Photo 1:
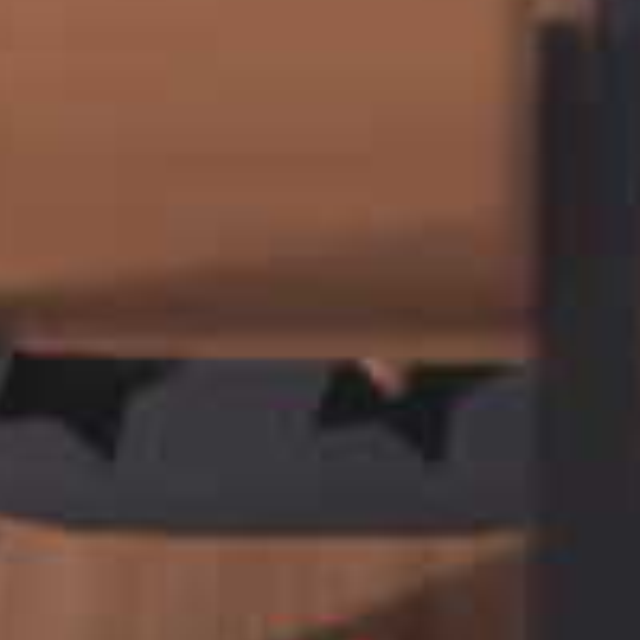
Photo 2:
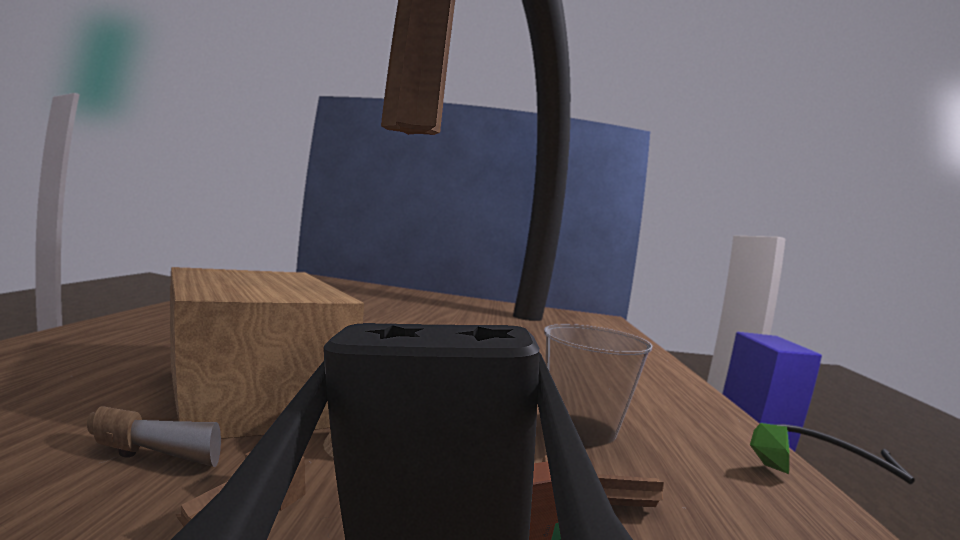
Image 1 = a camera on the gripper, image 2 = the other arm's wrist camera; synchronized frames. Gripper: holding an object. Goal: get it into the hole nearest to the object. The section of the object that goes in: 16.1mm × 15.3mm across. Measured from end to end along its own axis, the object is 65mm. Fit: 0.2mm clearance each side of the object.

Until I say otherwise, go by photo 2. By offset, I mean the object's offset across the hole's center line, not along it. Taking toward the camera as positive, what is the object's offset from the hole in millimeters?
2 mm
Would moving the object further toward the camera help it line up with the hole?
No
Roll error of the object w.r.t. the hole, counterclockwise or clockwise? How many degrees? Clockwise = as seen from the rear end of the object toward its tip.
Clockwise, 1.2 degrees
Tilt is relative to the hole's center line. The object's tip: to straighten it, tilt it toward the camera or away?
Toward, by 2.7°.
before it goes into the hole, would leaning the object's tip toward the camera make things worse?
no
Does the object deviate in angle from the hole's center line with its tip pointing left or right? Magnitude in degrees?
Left, 4.5 degrees
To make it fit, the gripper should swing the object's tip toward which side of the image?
Right
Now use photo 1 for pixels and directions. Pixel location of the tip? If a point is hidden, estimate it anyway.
(358, 263)
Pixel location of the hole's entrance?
(402, 362)
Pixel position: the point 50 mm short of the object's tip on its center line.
(277, 92)
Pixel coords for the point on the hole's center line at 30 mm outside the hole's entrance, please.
(416, 328)
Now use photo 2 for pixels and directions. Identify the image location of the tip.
(411, 131)
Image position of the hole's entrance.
(396, 332)
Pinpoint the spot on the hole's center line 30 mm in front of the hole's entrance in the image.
(395, 219)
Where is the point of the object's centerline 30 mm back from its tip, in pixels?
(424, 25)
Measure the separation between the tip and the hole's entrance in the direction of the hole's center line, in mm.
53 mm
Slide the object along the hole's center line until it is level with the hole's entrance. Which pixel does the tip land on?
(411, 333)
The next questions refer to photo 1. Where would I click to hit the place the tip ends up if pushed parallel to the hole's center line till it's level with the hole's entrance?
(345, 339)
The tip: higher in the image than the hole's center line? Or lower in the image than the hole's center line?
Higher
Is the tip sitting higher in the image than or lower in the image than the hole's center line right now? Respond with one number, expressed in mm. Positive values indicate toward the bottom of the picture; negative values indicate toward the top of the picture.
-2
